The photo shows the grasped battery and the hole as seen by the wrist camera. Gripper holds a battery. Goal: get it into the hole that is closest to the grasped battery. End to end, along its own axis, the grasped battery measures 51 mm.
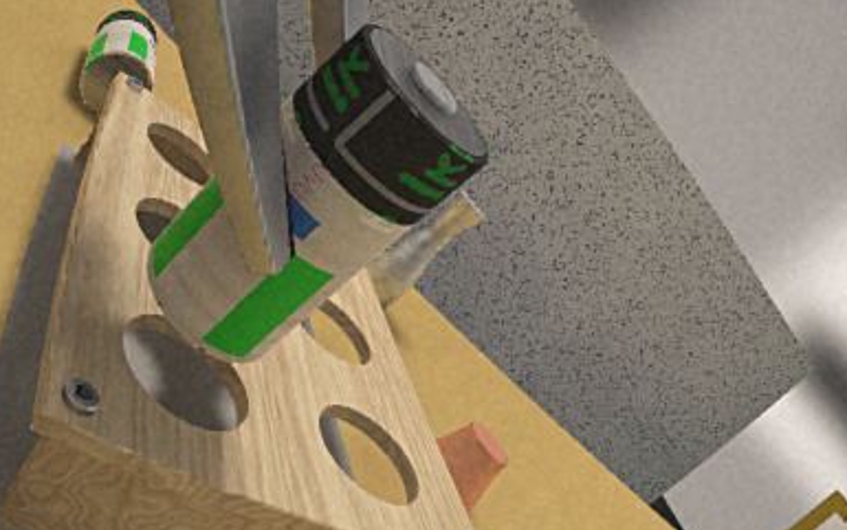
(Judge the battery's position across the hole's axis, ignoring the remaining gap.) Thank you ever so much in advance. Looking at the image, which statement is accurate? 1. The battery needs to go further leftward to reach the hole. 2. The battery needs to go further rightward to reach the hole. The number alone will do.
2

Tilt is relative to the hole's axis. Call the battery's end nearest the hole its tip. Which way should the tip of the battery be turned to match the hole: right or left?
Right

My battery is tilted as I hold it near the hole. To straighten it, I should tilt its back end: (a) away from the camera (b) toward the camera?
a

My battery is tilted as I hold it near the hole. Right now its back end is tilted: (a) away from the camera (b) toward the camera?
b
